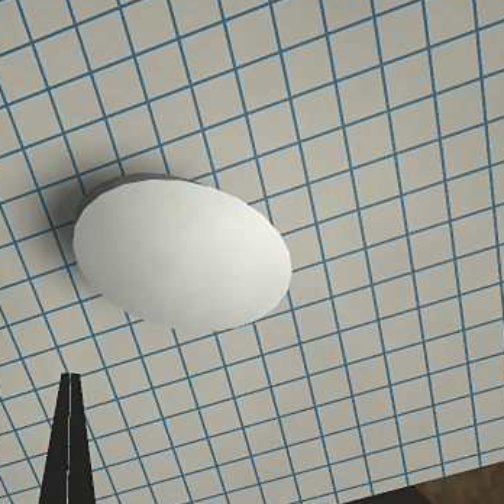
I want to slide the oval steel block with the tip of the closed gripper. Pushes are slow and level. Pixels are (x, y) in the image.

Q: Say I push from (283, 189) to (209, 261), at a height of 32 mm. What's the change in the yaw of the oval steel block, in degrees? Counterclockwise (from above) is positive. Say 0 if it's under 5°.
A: -25
